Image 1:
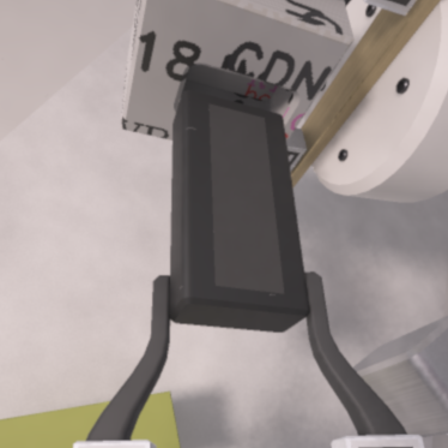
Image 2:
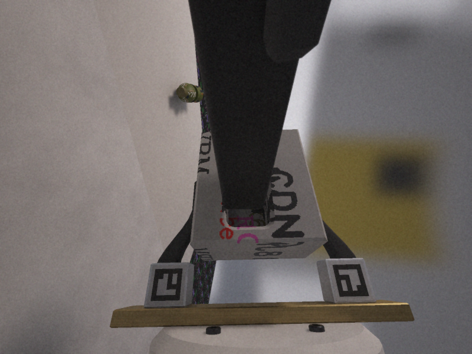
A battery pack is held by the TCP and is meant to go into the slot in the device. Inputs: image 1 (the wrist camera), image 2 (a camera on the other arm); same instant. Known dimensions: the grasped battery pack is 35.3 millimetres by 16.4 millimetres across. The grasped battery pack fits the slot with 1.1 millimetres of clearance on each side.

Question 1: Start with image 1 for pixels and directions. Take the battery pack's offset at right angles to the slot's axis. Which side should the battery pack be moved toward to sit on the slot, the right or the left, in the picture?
right

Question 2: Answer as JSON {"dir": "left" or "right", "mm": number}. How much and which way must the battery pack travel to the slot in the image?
{"dir": "right", "mm": 3}

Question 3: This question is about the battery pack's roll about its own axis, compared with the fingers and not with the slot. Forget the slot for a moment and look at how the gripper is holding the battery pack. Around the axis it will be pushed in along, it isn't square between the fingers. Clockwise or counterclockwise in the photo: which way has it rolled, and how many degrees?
clockwise, 19 degrees

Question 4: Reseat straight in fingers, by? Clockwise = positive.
-19°

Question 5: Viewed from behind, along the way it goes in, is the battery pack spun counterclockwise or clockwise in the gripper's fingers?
clockwise
